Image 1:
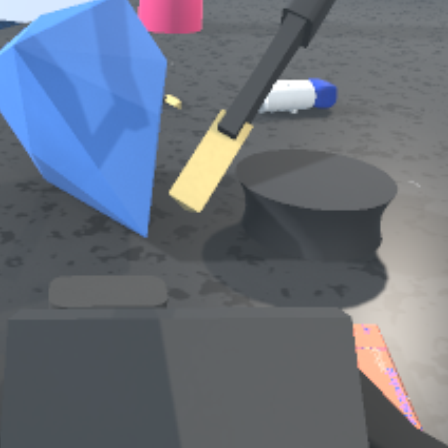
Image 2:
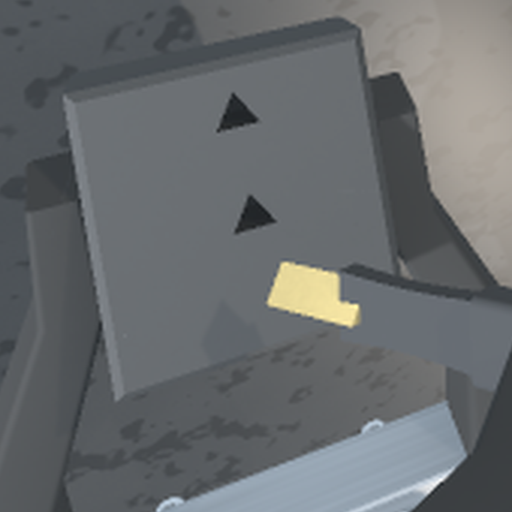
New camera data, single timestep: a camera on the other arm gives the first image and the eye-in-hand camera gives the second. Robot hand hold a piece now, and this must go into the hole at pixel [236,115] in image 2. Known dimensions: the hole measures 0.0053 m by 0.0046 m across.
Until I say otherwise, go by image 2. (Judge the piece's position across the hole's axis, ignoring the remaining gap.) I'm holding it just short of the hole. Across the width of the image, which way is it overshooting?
To the right.
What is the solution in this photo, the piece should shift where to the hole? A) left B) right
A
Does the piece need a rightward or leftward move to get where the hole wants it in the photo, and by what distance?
Leftward, 4.2 mm
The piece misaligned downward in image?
Yes
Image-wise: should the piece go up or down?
Up
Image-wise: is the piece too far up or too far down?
Too far down
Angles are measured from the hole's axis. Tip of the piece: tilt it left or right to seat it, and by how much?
Right by 34°
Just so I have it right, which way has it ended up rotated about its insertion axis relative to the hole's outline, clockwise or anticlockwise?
Clockwise
